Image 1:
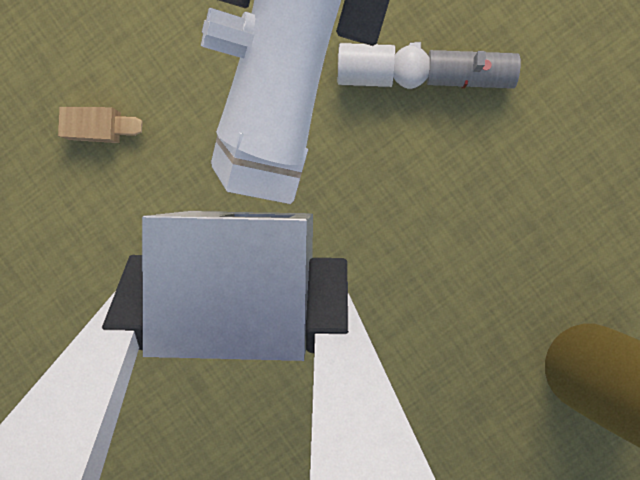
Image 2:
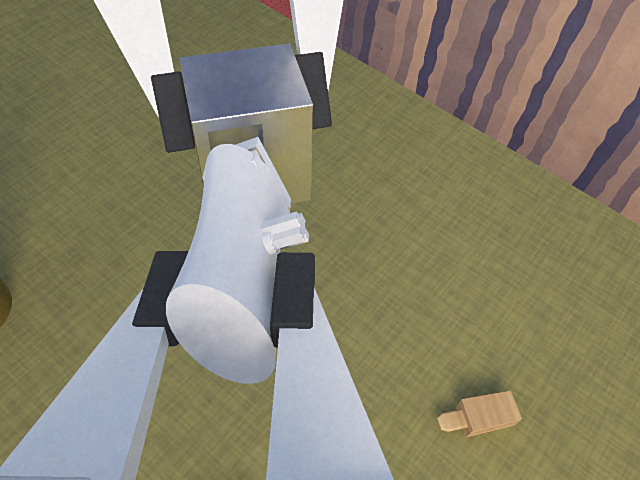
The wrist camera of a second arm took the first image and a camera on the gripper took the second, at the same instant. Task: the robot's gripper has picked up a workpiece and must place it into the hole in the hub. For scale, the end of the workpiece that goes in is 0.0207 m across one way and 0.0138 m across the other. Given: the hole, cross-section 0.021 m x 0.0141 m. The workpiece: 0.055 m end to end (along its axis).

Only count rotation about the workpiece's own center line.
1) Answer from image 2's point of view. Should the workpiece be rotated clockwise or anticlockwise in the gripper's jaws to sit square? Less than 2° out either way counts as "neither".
clockwise

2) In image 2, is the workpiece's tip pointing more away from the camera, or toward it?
away

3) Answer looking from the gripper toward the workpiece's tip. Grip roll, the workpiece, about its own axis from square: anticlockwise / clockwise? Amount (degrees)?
anticlockwise, 22°
